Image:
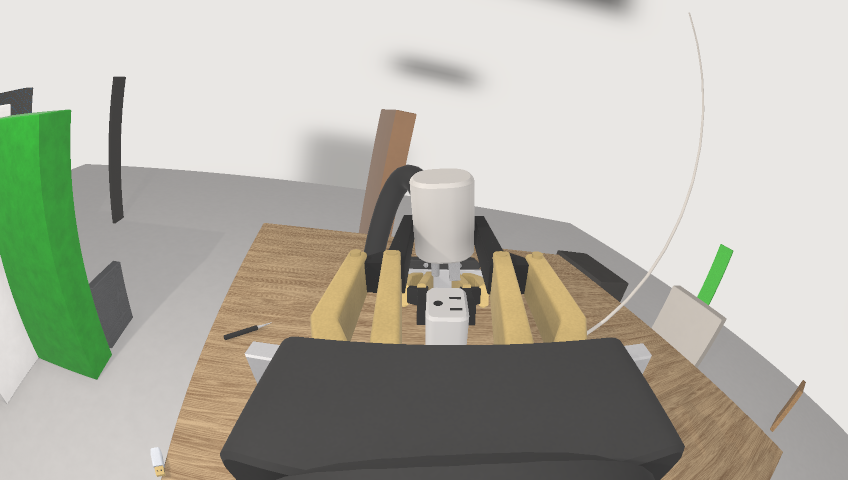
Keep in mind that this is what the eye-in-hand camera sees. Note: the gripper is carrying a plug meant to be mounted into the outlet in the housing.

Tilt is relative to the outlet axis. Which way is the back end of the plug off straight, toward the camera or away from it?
Toward the camera, by 5.8°.
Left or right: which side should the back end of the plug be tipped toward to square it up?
Right
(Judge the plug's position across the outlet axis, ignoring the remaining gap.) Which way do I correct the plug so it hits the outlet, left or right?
right
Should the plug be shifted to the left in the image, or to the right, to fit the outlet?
It should be shifted to the right.
